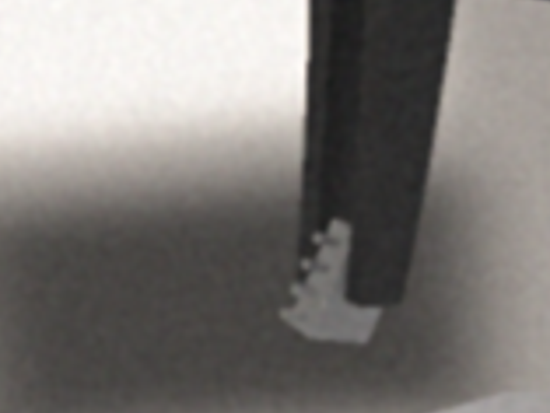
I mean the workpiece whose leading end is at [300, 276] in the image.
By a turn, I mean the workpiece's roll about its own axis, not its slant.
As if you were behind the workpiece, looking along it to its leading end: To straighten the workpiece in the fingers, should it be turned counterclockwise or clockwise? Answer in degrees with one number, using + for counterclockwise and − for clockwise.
-13
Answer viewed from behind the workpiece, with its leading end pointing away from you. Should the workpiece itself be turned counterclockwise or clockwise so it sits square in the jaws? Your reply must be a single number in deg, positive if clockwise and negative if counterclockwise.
+13
